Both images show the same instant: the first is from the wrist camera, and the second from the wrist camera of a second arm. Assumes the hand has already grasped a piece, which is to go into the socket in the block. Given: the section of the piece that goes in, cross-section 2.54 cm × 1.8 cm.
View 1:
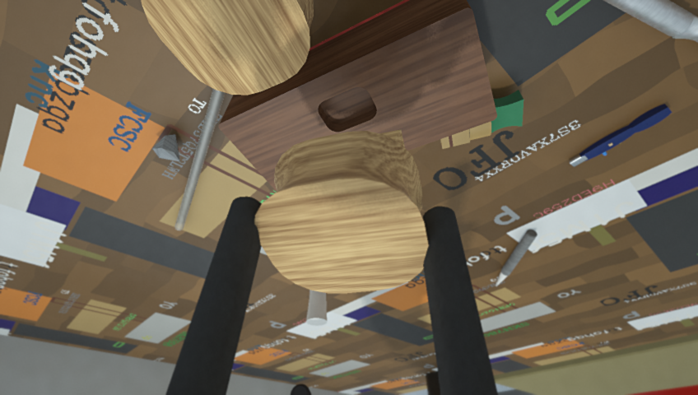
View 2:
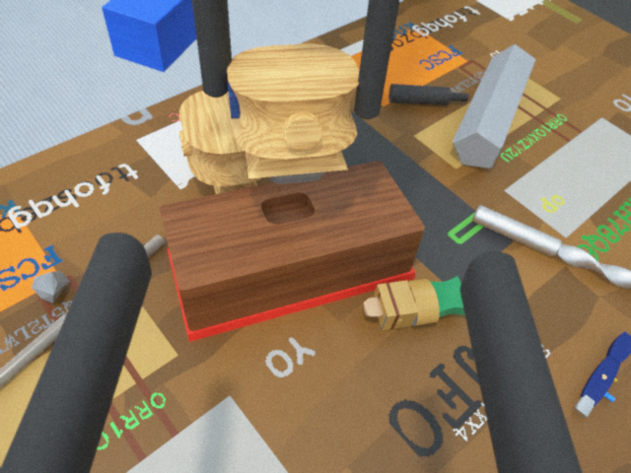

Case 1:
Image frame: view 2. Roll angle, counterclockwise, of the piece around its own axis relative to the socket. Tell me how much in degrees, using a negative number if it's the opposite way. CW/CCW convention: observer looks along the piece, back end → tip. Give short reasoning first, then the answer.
Across its tip, its midline runs from (269, 173) to (320, 169)
Matched to the socket, that would run from (270, 176) to (319, 166)
So it's rolled about 11° clockwise
Answer: -11

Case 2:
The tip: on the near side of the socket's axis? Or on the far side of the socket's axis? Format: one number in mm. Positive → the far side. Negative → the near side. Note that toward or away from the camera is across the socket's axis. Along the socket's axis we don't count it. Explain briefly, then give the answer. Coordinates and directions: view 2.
View 2: tip at (295, 171), socket at (288, 207)
View 1: tip at (353, 156), socket at (347, 110)
Let g be the gap along the axis, d the offset away from view 2's camera, and s the offset to the right in view 2
s ≈ 3.1 mm
In view 2 it looks 17.1 mm out along the axis: 0.7 g + 0.72 d - 0.01 s = 17.1
In view 1 it looks 18.5 mm out along the axis: 0.54 g - 0.83 d - 0.14 s = 18.5
Solving: g = 28.7 mm, d = -4.1 mm
Answer: -4.1

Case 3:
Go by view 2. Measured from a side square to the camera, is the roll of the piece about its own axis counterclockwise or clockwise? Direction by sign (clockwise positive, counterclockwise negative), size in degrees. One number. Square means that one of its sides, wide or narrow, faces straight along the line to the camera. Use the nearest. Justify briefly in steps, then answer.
Across its tip, its midline runs from (269, 173) to (320, 169)
Square to the camera, that would run from (269, 171) to (321, 171)
So it's rolled about 7° counterclockwise
Answer: -7

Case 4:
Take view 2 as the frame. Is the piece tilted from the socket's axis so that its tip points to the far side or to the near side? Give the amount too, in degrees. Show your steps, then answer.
If it were straight, the piece would be seen about 48° from end-on
It's seen about 54° from end-on
Its back end leans 54 - 48 = 6° to the far side, so its tip points to the near side
Answer: near side, 6 degrees

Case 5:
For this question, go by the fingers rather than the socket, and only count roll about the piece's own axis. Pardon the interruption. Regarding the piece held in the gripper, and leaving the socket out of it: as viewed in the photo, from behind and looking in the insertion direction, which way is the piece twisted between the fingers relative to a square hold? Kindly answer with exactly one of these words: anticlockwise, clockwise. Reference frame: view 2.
anticlockwise

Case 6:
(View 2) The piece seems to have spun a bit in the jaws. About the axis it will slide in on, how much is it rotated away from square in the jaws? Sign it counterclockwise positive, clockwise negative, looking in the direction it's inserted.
18°
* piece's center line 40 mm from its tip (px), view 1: (345, 223)
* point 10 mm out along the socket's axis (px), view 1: (346, 123)
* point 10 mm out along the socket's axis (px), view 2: (288, 194)
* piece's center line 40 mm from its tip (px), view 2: (293, 92)
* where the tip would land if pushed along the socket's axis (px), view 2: (293, 213)
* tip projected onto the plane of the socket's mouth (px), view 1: (354, 117)

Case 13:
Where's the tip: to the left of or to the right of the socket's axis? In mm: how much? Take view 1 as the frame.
right, 3.6 mm

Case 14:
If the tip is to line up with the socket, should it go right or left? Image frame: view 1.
left
